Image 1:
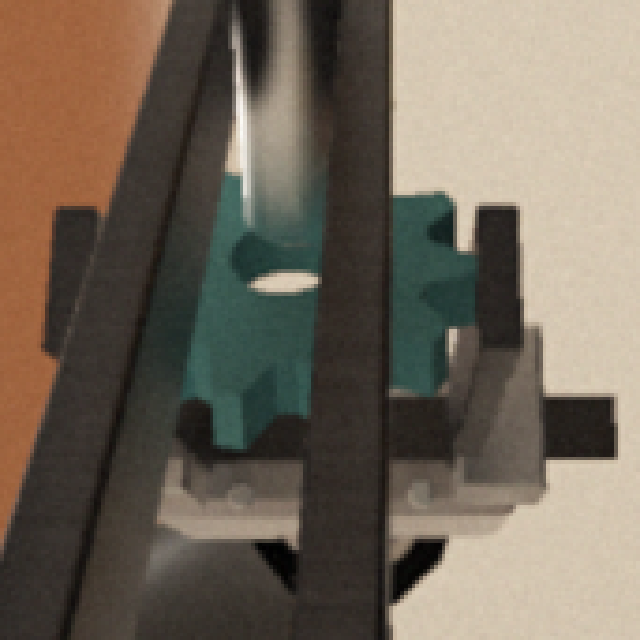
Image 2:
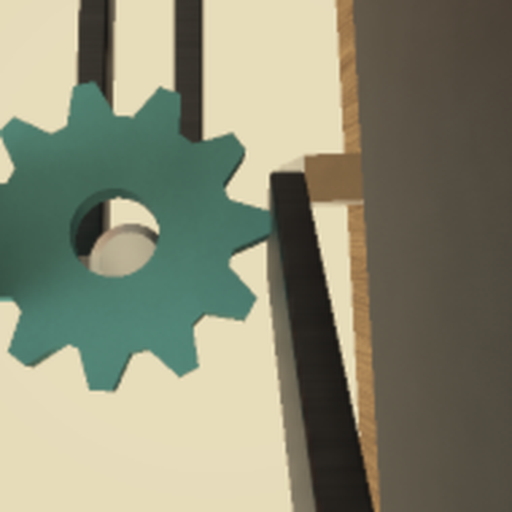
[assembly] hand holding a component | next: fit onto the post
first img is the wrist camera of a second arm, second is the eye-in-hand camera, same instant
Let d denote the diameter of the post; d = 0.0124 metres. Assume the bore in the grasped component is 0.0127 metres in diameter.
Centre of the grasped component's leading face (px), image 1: (284, 255)
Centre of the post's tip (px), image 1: (299, 222)
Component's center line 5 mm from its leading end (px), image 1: (286, 288)
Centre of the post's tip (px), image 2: (129, 262)
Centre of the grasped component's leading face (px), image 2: (118, 240)
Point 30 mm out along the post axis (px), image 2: (114, 232)
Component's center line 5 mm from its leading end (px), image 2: (115, 235)
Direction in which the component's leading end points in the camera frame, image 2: [-0.02, 0.17, 0.99]
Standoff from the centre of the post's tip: 2.4 mm
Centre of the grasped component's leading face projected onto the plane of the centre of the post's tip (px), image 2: (119, 242)
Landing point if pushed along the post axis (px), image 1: (284, 239)

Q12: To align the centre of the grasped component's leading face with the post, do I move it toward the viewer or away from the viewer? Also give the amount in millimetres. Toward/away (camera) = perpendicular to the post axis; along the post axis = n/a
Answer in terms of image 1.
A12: 2.8 mm away

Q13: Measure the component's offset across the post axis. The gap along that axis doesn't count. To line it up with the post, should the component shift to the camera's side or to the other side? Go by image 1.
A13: the other side
